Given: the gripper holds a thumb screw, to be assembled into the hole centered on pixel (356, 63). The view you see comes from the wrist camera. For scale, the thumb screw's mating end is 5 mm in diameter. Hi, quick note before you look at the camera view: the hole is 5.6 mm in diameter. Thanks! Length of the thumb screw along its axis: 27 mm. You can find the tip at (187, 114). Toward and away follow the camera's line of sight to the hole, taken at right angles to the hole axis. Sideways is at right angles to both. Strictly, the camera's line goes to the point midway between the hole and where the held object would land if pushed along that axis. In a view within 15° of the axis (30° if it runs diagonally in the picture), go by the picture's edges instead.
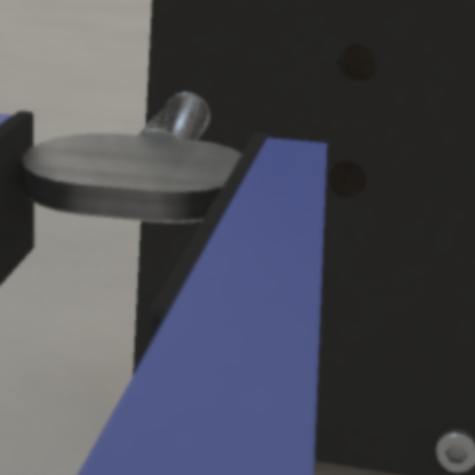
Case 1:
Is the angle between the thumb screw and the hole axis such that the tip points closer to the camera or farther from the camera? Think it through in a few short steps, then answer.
Tip at (187, 114)
20 mm back along its center line: (138, 176)
If it were straight, that would be at (112, 151)
The difference has a component of 8.6 px closer to the camera
At about 10.2 px/mm, that's 8.6 / 10.2 = 0.8 mm
Its tail end leans asin(0.8 / 20) = 2° that way, so its tip points farther from the camera
=> farther

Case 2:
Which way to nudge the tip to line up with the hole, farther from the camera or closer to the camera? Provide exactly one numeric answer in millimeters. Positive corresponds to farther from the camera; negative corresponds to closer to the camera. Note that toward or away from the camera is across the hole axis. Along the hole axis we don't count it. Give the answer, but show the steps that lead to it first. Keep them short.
Tip at (187, 114), hole at (356, 63)
Gap along the axis ≈ 46.5 mm
Pushed straight in, it lands at (300, 58)
Its miss has a component of 46.5 px farther from the camera
Scale that way ≈ 6.84 px/mm
Offset = 46.5 / 6.84 = 6.8 mm
=> -6.8

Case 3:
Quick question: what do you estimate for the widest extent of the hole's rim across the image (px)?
40 px

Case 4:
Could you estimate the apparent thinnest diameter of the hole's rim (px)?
39 px

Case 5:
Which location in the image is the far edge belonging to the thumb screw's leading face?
(168, 124)

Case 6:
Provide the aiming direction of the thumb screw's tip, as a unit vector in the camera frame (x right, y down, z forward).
[0.04, -0.29, 0.96]
